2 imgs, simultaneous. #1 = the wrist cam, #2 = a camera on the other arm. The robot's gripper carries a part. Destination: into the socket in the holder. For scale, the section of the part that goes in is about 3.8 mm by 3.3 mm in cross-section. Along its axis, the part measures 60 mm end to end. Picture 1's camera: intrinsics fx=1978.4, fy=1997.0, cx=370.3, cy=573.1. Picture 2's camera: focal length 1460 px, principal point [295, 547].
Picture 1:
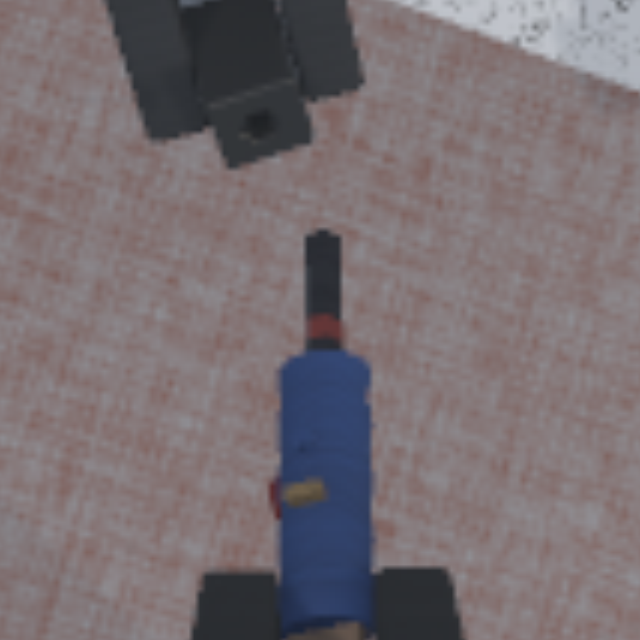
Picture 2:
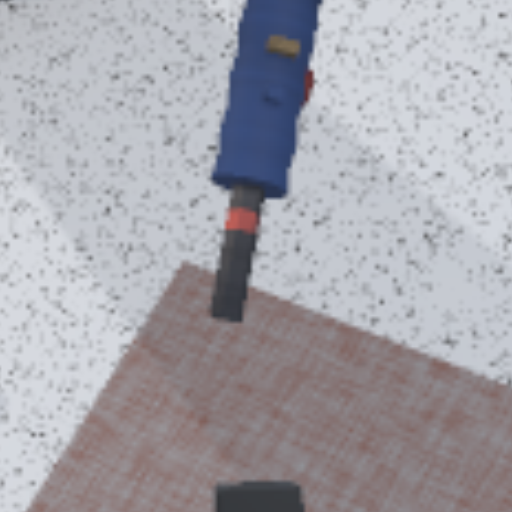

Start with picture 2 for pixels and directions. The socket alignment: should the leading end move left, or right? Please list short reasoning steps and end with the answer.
Leading end at [225, 318], socket at [257, 484]
Gap along the axis ≈ 18.6 mm
Pushed straight in, it lands at [230, 486]
Its miss has a component of 27.0 px left
Scale that way ≈ 8.88 px/mm
Offset = 27.0 / 8.88 = 3.0 mm
Answer: right
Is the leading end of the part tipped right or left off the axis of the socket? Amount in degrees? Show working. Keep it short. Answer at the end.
Leading end at [225, 318]
30 mm back along its center line: [273, 53]
If it were straight, that would be at [217, 37]
The difference has a component of 56.1 px right
At about 9.12 px/mm, that's 56.1 / 9.12 = 6.2 mm
Its tail end leans asin(6.2 / 30) = 12° that way, so its leading end points left
Answer: left, 12 degrees
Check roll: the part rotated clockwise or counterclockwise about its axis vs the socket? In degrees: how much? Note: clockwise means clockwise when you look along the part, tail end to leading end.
Unclear from this view: somewhere between 18 degrees clockwise and 29 degrees counterclockwise. A closer look or another angle would help.
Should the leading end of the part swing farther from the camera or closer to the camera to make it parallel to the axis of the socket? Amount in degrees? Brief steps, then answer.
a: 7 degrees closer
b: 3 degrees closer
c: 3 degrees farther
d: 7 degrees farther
If it were straight, the part would be seen about 92° from end-on
It's seen about 99° from end-on
Its tail end leans 99 - 92 = 7° farther from the camera, so its leading end points closer to the camera
Answer: d
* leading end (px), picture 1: [322, 240]
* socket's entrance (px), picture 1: [261, 126]
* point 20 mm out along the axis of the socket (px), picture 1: [296, 265]
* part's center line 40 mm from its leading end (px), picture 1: [326, 623]
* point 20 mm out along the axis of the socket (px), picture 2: [252, 305]
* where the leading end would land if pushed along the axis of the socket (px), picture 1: [288, 111]
